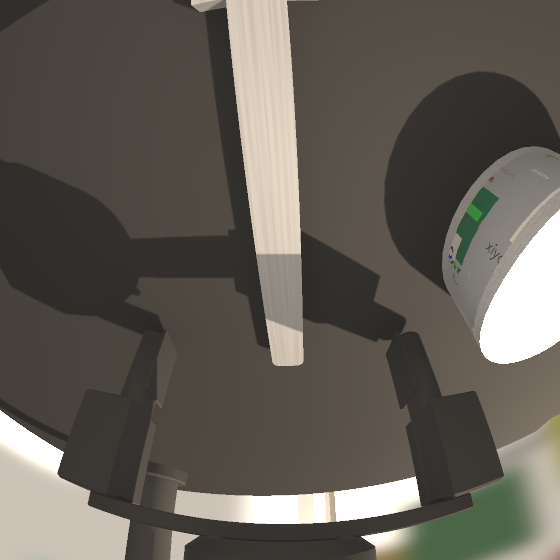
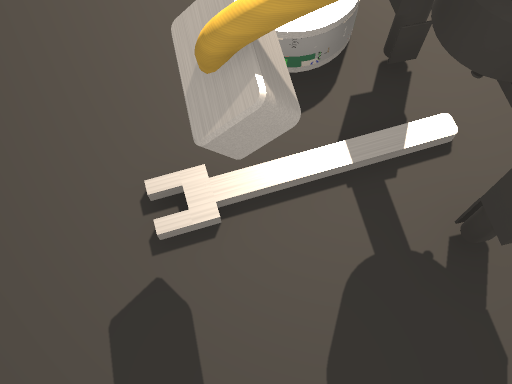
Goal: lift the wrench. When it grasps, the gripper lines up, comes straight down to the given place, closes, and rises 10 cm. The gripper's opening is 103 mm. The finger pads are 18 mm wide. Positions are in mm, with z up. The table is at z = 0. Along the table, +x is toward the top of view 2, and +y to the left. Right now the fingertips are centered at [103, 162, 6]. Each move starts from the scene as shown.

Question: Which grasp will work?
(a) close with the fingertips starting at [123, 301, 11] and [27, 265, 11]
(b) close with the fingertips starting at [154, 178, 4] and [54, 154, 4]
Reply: (b)
